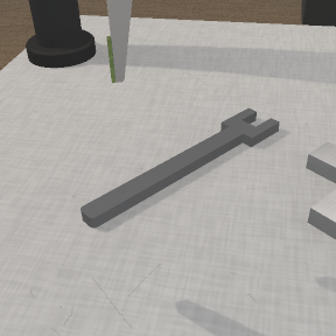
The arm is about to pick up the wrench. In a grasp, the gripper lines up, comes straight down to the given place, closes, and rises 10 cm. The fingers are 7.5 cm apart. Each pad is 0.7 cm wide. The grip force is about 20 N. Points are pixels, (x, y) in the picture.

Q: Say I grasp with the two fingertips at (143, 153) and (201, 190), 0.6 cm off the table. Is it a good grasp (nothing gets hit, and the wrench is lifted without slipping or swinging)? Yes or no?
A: Yes
